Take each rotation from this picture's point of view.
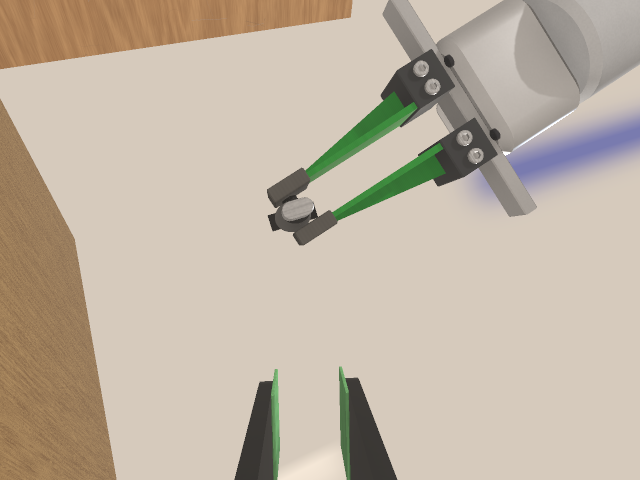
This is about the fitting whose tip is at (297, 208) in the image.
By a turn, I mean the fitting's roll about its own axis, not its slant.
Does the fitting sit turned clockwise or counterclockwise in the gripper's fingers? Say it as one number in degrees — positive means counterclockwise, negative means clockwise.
-15.7

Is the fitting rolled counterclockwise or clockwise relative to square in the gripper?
clockwise
